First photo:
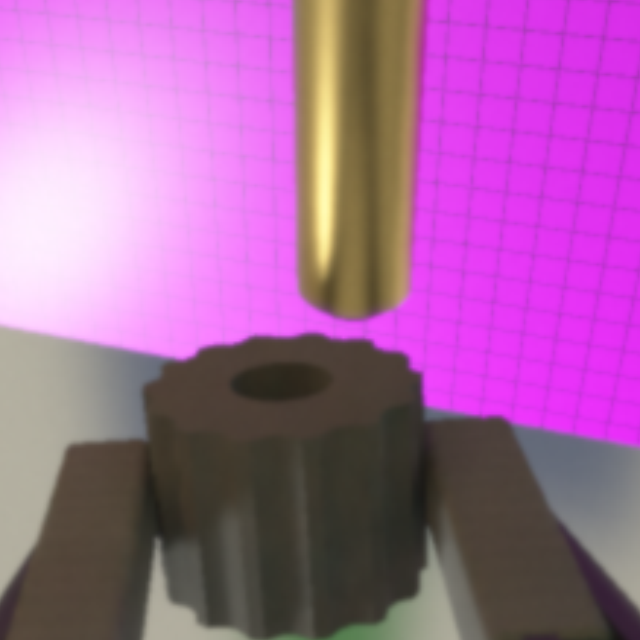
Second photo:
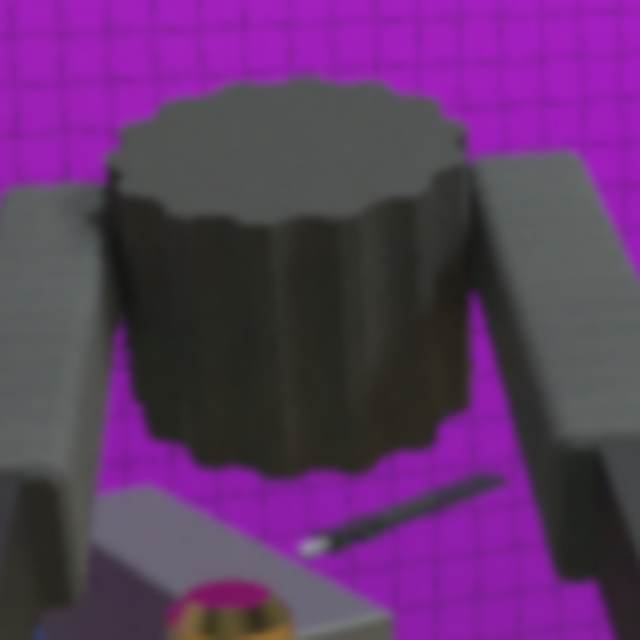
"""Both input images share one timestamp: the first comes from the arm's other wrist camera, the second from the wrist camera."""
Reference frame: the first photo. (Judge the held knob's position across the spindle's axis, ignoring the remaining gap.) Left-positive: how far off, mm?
6 mm
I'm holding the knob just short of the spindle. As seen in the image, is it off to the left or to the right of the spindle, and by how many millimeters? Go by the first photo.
To the left, 6 mm
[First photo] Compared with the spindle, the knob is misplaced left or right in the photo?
Left
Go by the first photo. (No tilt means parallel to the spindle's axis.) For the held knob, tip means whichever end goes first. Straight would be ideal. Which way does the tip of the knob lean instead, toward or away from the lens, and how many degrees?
Away from the lens, 19°
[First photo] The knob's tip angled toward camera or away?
away
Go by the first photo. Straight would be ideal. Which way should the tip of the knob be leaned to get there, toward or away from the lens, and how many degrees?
Toward the lens, 19°
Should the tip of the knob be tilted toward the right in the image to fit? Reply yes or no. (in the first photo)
yes
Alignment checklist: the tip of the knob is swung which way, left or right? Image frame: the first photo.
left
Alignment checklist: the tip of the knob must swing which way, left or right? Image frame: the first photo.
right
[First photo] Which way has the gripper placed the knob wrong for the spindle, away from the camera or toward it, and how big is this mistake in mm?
Away from the camera, 5 mm.
